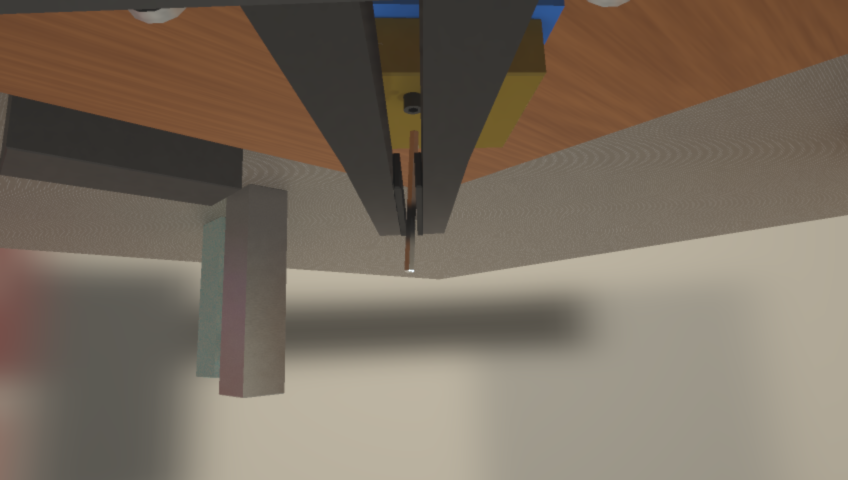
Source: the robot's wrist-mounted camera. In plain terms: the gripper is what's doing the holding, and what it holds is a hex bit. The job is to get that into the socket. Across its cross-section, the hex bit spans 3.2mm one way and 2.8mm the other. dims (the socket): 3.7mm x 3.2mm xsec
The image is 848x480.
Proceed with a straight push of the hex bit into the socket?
No. Tilt the hex bit's rear end 4° to the right and 3° further from the camera, pivoting on its tip. Turn it 4° clockwise, as seen from its rear end. Move the hex bit 4.5 mm further from the camera. Then guide it straight in.
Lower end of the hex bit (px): (414, 132)
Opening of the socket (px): (413, 110)
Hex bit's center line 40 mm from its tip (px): (409, 255)
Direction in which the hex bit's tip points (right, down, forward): [0.03, -0.97, 0.25]

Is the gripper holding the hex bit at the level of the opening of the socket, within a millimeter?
No
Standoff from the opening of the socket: 9.7 mm
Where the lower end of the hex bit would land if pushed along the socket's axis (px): (413, 103)
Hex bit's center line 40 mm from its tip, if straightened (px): (418, 256)
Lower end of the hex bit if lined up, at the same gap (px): (414, 137)
